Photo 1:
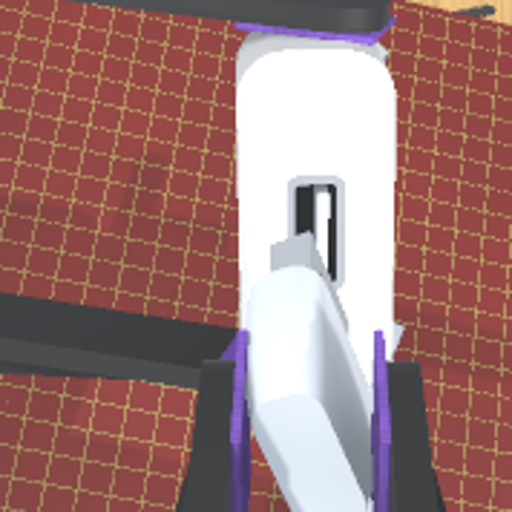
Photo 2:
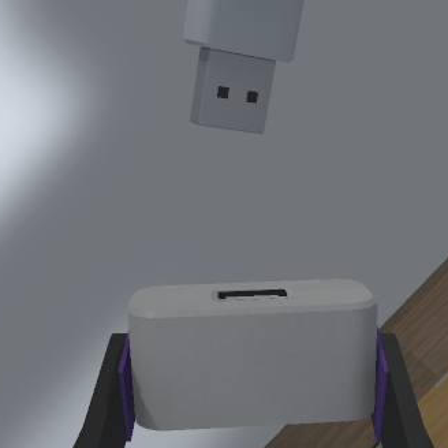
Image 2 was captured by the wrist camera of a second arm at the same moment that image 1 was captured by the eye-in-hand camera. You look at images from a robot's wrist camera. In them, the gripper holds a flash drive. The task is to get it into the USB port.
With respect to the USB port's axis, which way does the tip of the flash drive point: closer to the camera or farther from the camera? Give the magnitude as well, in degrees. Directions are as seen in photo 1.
closer, 11°

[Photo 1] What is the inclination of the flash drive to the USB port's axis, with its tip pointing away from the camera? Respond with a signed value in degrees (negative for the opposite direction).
-11

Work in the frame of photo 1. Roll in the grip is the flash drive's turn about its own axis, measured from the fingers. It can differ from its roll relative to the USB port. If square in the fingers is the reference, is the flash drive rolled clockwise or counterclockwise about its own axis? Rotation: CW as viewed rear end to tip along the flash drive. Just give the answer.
counterclockwise

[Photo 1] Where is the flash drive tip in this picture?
[310, 283]

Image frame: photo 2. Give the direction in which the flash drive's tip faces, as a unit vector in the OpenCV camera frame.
[-0.17, 0.93, 0.33]

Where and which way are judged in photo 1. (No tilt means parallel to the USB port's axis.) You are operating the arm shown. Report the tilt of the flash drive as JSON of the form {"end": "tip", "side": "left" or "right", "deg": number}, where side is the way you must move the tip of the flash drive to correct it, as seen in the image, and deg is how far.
{"end": "tip", "side": "left", "deg": 4}

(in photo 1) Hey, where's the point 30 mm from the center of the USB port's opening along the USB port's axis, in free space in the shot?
[329, 318]

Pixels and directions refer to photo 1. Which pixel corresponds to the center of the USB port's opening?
[316, 234]

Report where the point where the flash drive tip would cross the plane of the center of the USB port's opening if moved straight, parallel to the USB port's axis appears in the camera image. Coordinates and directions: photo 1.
[300, 204]

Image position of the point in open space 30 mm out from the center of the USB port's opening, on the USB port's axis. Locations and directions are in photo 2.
[248, 124]

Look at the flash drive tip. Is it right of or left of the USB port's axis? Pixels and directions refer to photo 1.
left

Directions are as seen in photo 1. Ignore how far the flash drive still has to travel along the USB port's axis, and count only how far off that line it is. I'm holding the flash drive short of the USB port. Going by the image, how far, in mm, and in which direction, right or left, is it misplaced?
1.4 mm, left

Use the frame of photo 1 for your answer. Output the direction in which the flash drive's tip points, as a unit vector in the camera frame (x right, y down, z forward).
[0.00, -0.54, 0.84]

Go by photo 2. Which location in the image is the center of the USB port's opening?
[252, 294]

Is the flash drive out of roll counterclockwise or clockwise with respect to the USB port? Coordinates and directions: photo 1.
counterclockwise

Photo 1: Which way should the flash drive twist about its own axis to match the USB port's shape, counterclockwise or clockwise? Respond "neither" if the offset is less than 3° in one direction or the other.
clockwise

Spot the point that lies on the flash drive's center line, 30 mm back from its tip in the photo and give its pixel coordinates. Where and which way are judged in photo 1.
[310, 450]

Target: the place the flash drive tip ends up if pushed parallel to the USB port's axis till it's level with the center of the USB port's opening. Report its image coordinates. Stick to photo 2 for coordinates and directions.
[231, 297]

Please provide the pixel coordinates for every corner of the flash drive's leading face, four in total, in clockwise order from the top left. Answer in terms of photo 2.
[188, 121], [252, 130], [263, 134], [198, 125]

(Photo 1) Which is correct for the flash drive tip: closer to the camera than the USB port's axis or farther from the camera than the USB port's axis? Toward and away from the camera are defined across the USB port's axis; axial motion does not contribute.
closer

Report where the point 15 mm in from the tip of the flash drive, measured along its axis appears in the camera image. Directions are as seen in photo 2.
[241, 34]

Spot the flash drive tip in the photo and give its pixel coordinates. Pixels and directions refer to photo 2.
[226, 127]
